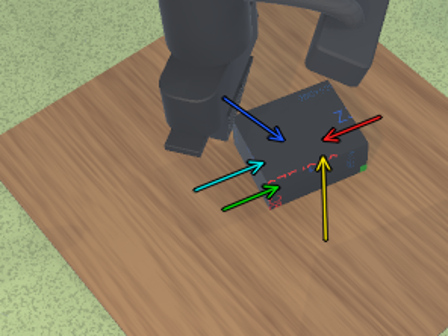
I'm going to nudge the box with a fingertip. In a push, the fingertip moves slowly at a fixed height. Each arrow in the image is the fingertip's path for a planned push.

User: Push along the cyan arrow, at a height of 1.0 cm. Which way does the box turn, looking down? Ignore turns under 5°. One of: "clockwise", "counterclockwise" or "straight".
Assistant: straight
